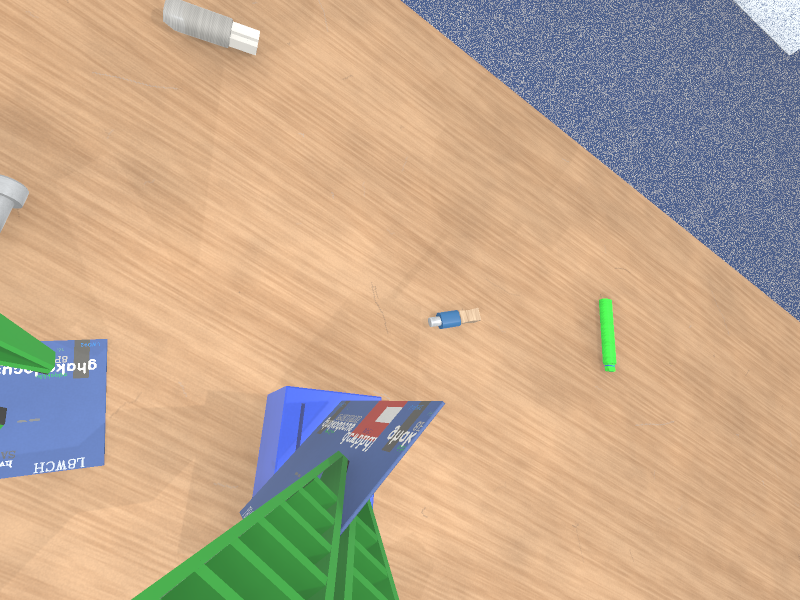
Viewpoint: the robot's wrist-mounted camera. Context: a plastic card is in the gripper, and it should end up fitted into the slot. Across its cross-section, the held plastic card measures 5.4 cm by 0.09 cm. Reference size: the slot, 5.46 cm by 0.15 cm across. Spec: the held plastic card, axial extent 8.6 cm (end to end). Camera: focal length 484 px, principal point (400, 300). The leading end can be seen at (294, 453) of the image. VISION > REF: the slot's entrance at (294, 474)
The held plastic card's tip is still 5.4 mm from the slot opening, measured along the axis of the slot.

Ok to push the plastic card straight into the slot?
No. Tilt the plastic card's tail end 4° toward the top of the picture, pivoting on its leading end. Roll it 37° anticlockwise, as seen from its tail end. Move the plastic card 0.2 cm to the right and 0.8 cm toward the bottom of the picture. Then push it straight in.

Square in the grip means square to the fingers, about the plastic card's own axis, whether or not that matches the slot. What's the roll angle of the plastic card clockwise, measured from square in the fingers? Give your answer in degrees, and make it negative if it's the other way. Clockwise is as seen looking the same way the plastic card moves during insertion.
0

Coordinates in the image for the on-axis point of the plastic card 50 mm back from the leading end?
(329, 471)

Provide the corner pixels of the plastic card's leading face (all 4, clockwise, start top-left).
(339, 402), (340, 404), (244, 510), (242, 508)

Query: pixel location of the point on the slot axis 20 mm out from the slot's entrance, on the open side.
(306, 478)

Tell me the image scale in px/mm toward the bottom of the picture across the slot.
2.7

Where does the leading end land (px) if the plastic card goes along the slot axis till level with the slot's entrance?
(291, 453)

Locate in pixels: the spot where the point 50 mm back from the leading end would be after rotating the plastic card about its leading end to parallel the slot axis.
(330, 459)
